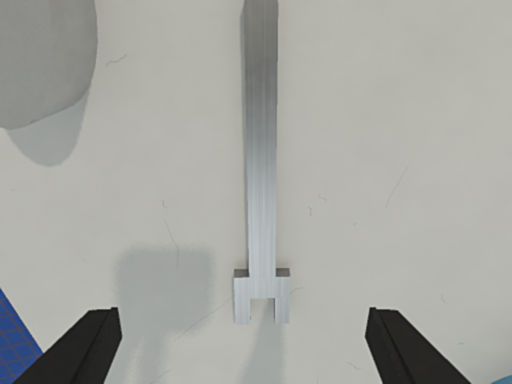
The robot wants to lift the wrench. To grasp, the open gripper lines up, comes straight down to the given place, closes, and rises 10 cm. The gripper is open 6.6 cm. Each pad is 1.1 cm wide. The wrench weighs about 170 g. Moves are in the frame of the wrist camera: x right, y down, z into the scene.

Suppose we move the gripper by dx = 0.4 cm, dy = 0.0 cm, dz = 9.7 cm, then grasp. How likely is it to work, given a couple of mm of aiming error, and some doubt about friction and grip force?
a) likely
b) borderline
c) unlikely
b

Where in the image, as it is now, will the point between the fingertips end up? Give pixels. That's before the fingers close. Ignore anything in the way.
[258, 257]

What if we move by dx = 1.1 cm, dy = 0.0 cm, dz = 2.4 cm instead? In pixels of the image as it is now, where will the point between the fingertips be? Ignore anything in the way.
[281, 296]

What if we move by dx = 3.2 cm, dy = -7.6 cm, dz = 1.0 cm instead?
[355, 53]

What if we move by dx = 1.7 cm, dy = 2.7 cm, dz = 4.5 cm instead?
[291, 352]
